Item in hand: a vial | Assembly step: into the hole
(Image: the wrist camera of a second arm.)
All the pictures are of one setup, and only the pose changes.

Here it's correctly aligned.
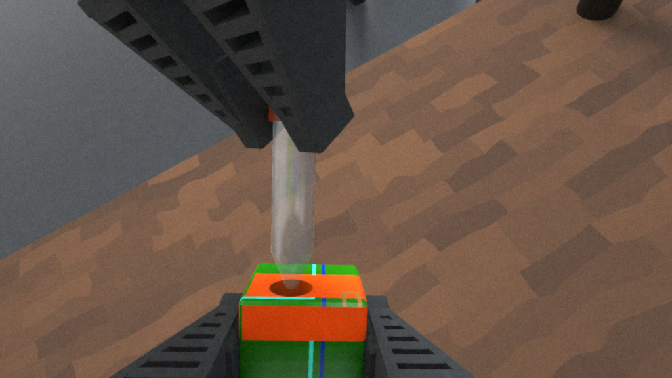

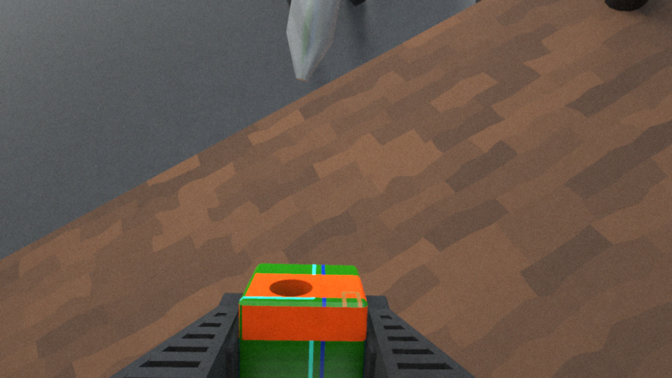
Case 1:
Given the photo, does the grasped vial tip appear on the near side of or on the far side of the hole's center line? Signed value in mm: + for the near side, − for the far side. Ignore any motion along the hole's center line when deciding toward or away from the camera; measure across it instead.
4.2
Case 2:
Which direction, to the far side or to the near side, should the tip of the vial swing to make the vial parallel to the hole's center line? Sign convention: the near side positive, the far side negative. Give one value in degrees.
2.1
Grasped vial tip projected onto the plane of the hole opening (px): [296, 292]
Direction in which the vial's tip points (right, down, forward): [-0.19, 0.97, 0.15]

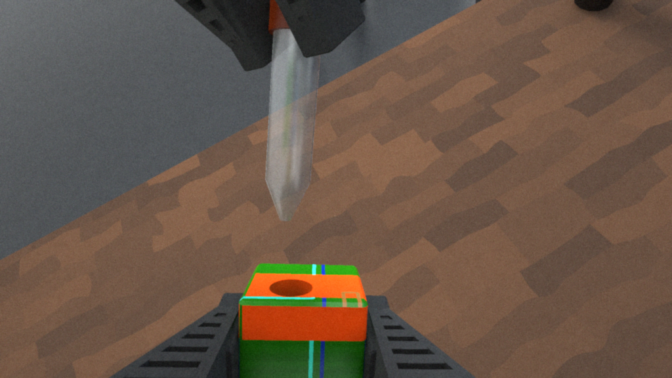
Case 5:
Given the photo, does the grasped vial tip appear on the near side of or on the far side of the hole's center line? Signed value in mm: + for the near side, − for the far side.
5.4
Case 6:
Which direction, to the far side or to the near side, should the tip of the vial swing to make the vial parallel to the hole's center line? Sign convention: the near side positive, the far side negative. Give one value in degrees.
2.9
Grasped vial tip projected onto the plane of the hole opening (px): [283, 294]
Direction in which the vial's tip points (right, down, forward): [-0.09, 0.98, 0.17]

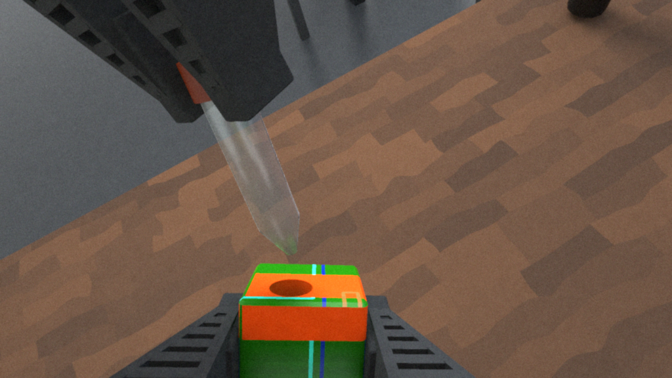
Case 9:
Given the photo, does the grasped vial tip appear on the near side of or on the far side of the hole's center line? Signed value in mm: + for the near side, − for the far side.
0.0
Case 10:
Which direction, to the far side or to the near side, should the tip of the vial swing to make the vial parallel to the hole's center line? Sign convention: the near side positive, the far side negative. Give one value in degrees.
17.5
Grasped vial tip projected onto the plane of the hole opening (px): [291, 287]
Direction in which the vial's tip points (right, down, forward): [0.28, 0.86, 0.44]

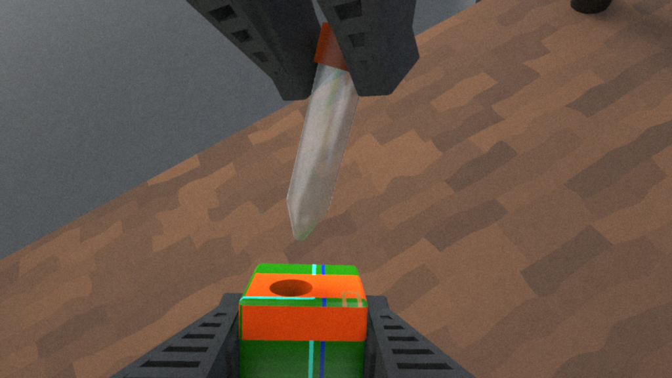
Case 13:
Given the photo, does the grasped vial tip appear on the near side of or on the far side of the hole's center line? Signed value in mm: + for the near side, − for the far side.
0.7
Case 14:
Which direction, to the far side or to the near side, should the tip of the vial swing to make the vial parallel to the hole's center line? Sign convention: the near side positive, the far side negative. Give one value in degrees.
12.7
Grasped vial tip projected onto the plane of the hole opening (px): [297, 288]
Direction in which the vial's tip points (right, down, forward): [-0.25, 0.91, 0.32]

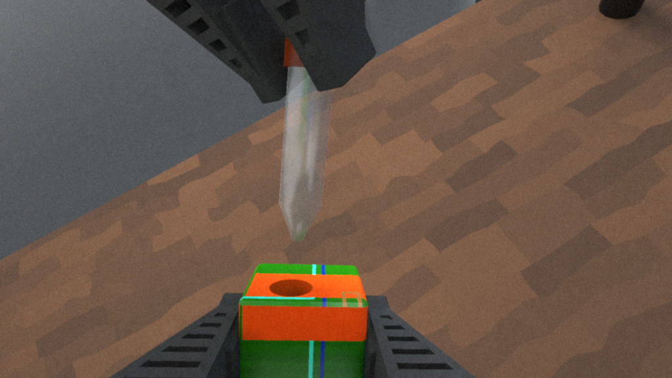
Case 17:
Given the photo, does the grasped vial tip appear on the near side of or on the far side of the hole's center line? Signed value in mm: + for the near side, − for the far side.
-1.6
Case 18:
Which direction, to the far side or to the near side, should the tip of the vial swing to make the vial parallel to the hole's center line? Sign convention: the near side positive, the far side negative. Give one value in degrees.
5.8
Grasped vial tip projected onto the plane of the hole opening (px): [296, 285]
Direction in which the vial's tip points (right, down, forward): [-0.10, 0.97, 0.22]

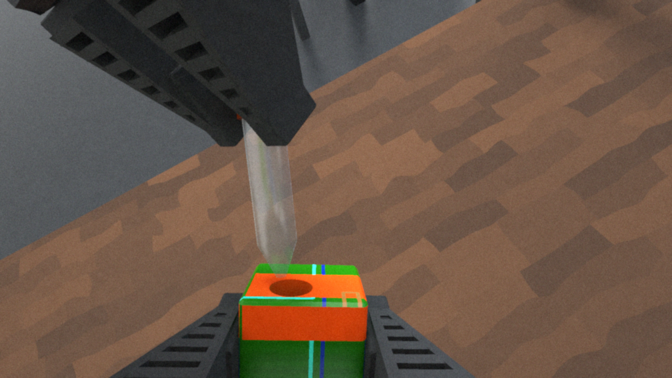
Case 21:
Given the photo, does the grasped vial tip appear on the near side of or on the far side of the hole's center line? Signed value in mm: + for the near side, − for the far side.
-5.4
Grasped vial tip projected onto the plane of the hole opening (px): [281, 281]
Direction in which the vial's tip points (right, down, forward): [0.09, 0.99, 0.13]
